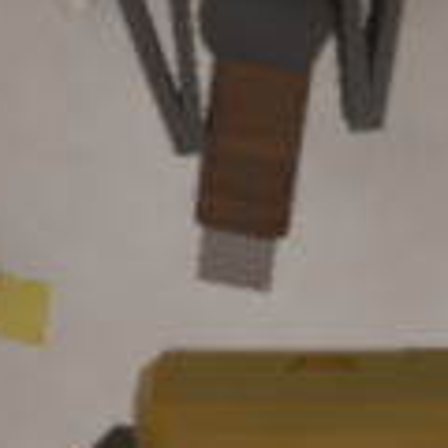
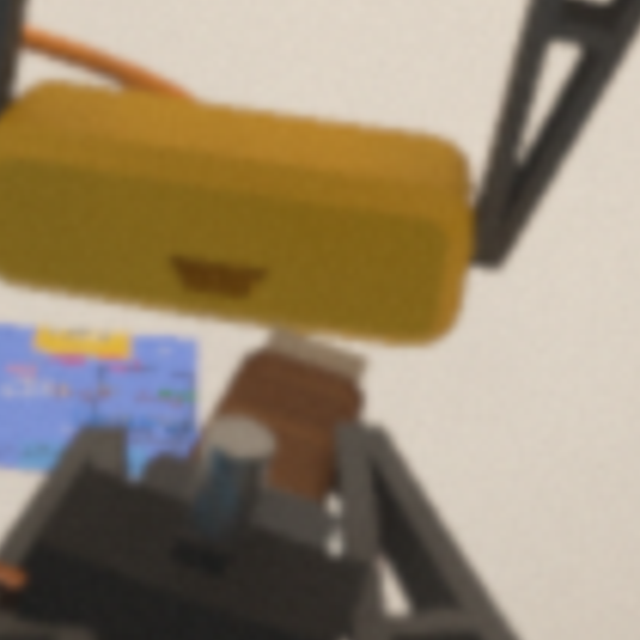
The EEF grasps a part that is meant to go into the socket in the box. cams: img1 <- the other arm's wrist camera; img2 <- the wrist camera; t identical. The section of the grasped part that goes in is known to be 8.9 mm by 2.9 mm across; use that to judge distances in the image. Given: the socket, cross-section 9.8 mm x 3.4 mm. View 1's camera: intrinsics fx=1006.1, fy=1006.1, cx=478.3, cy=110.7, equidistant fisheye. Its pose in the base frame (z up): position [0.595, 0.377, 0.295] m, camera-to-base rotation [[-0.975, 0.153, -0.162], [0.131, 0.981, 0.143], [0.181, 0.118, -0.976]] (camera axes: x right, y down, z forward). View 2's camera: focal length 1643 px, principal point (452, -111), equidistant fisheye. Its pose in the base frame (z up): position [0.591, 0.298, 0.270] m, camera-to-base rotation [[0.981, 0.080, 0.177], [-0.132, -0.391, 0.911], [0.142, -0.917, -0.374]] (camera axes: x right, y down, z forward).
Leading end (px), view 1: (235, 282)
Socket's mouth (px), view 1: (324, 362)
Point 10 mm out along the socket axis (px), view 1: (324, 291)
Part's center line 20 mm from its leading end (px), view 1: (255, 122)
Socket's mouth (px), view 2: (216, 278)
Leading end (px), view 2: (318, 354)
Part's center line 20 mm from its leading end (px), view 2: (263, 470)
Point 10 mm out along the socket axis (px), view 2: (199, 326)
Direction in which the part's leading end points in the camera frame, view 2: [0.14, -0.19, 0.97]
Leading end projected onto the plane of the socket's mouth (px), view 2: (329, 300)
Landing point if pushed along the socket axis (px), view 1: (237, 360)
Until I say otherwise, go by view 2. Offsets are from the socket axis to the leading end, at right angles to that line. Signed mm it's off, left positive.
-10.7 mm
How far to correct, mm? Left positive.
10.7 mm
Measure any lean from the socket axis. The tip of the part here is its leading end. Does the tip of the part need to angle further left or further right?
Further left
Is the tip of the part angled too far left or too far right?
Too far right
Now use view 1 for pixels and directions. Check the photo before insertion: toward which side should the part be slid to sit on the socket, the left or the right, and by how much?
The right, 10.7 mm
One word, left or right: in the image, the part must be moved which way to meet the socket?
right
